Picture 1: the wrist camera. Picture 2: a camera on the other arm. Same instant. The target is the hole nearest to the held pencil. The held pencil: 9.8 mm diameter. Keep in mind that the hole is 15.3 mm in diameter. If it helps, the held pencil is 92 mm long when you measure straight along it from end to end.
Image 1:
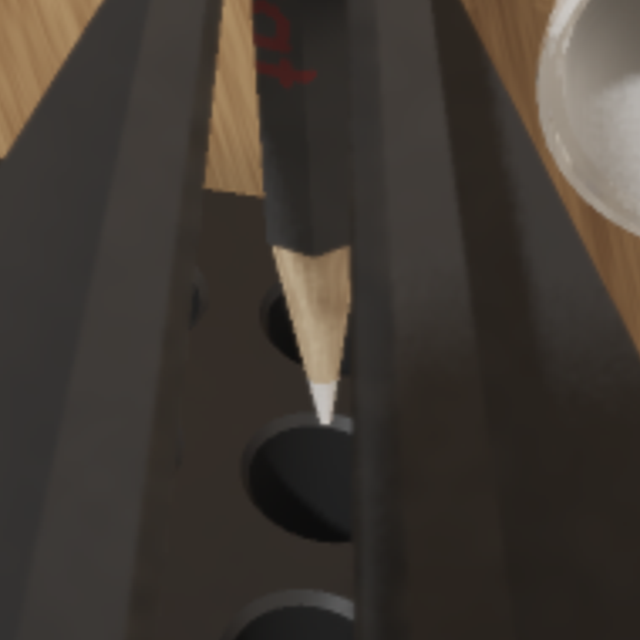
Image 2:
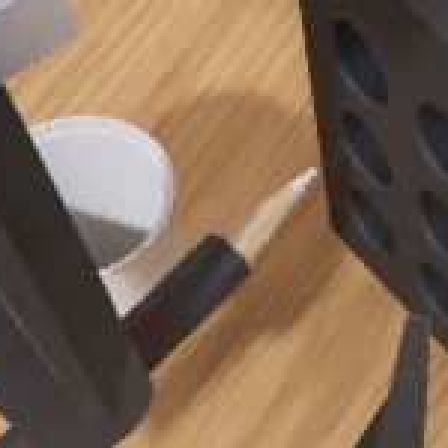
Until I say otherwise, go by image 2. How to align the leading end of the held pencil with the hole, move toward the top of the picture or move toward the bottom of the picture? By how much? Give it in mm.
down, 1.8 mm
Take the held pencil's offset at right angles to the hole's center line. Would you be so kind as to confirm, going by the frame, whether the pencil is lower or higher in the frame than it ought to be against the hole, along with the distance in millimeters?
Higher, 1.8 mm
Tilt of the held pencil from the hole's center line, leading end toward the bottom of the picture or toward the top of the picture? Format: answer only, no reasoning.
up
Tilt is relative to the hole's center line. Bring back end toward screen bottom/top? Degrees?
Toward screen top, 11.9°
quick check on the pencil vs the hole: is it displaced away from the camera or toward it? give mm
toward the camera, 5.1 mm
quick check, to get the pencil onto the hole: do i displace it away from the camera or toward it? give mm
away from the camera, 5.1 mm
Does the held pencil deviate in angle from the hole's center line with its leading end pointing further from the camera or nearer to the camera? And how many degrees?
further, 1.7°
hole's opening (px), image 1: [324, 474]
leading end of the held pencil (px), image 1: [325, 421]
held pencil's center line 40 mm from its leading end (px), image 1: [303, 45]
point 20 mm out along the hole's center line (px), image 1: [353, 322]
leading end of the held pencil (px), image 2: [314, 170]
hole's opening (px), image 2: [364, 151]
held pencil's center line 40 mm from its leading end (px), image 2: [154, 328]
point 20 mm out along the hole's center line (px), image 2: [276, 206]
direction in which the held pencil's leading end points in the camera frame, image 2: [0.63, -0.71, 0.30]
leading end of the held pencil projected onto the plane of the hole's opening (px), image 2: [367, 137]
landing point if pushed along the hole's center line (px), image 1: [308, 513]
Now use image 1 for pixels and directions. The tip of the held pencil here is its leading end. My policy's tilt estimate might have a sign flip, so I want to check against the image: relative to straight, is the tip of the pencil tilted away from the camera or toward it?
The tip is tilted toward the camera.
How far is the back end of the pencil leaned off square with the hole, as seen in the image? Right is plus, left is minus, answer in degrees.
-11.3°
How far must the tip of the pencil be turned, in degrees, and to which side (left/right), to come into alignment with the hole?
11.3 degrees, left
